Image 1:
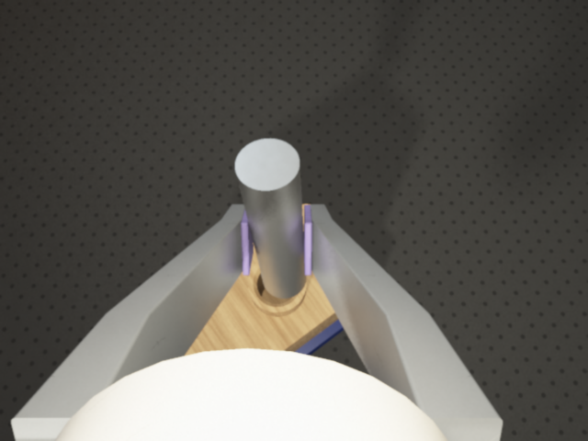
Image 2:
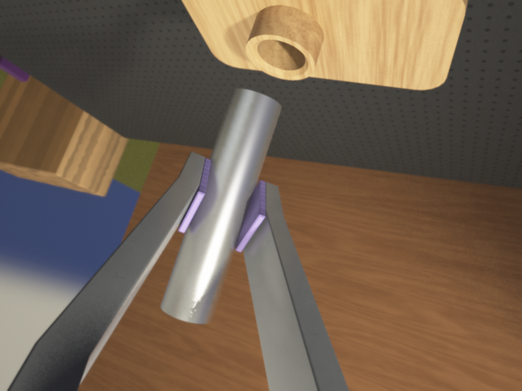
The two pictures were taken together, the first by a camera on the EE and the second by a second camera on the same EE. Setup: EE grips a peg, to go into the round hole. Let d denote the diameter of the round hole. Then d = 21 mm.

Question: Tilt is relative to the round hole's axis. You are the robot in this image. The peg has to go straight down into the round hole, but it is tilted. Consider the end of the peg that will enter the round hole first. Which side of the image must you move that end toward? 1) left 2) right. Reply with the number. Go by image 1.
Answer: 1
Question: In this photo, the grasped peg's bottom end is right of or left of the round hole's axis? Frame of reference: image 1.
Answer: right
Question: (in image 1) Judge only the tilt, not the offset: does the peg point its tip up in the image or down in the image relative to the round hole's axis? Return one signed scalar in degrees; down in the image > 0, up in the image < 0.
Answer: 11
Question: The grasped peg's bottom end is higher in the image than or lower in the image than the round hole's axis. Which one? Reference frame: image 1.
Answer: lower
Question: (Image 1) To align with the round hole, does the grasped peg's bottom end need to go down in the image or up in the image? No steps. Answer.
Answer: up
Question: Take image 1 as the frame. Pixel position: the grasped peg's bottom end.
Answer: x=284, y=277
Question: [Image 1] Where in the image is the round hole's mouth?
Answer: x=277, y=283
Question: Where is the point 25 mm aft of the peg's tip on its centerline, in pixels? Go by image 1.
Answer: x=281, y=253
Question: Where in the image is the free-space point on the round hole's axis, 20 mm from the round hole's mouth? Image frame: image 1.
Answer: x=275, y=274
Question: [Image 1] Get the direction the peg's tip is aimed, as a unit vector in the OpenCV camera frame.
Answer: [0.05, 0.51, 0.86]
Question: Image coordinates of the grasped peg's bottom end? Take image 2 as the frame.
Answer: x=256, y=99
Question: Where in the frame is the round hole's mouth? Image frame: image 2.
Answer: x=279, y=59
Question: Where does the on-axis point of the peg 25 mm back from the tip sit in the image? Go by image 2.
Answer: x=237, y=159
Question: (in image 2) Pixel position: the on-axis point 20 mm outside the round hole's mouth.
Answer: x=266, y=100
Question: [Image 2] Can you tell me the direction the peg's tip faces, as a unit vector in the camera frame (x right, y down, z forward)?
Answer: [0.31, -0.95, 0.03]
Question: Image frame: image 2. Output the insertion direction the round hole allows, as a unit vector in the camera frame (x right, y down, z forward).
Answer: [0.29, -0.93, 0.23]
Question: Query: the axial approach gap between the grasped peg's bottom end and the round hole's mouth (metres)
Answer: 0.0223
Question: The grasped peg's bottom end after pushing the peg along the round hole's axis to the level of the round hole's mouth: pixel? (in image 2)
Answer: x=273, y=51
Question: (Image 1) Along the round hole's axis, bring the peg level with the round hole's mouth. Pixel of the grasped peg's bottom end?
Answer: x=285, y=287
